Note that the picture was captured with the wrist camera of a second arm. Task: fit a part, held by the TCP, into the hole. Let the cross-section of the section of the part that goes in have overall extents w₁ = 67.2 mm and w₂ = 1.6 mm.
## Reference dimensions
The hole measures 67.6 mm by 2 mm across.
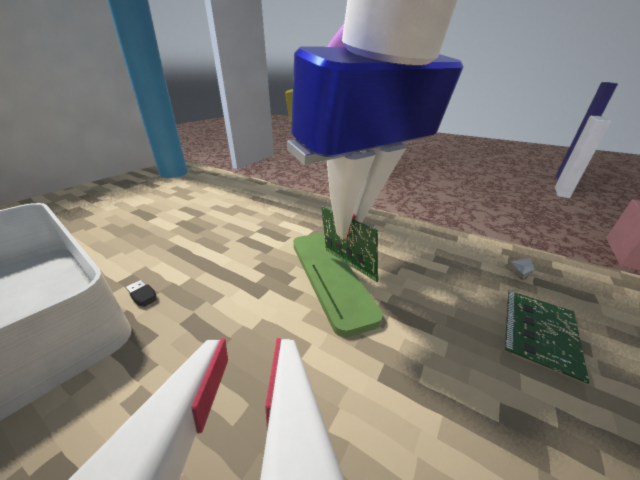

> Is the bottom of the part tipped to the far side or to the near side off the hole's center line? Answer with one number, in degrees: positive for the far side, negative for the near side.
-4

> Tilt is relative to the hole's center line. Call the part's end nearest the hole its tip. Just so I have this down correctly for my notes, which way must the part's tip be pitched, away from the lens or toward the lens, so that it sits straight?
Away

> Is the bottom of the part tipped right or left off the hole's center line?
Right

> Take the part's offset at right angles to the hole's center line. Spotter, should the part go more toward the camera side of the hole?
Yes

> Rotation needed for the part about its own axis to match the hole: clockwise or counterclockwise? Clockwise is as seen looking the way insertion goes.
Clockwise

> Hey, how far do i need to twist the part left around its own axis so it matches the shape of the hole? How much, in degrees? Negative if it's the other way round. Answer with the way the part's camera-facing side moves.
+15

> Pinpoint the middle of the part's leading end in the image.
x=349, y=264

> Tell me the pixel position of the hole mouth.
x=326, y=288

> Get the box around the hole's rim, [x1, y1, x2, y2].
[312, 265, 343, 318]

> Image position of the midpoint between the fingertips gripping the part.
x=345, y=234

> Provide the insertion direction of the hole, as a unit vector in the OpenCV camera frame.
[-0.01, 0.84, 0.54]

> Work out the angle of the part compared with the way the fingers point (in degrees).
20

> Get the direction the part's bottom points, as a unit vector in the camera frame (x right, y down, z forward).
[0.11, 0.88, 0.46]

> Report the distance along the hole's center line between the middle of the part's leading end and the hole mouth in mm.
12.1 mm

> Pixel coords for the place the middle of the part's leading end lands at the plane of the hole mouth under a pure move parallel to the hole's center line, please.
x=348, y=275

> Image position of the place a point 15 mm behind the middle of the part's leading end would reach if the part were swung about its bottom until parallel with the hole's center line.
x=350, y=250
